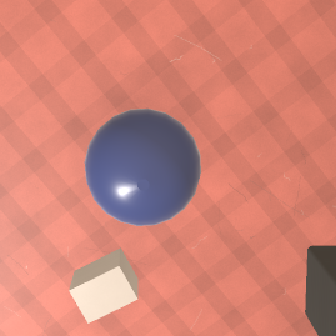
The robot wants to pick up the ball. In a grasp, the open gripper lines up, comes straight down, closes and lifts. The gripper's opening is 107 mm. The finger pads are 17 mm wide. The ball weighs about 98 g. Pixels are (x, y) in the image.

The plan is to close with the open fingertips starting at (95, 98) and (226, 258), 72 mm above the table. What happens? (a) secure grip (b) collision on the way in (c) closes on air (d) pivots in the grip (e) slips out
c
